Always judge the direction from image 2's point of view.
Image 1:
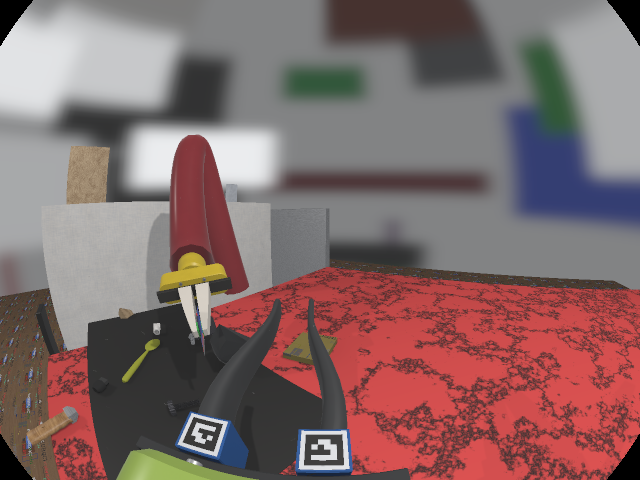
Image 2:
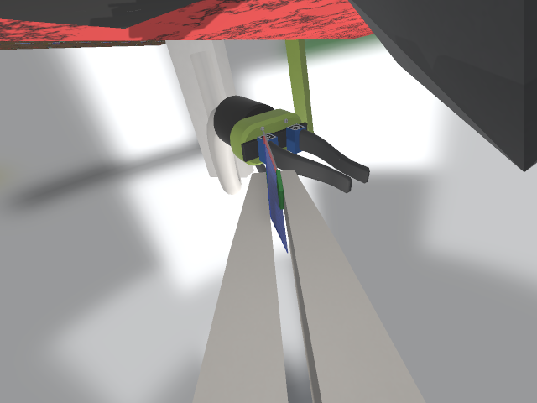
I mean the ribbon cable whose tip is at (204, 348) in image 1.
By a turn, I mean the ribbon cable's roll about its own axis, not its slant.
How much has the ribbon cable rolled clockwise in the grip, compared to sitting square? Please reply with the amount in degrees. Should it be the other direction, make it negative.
-13
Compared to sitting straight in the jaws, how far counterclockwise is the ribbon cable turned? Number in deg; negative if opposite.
13
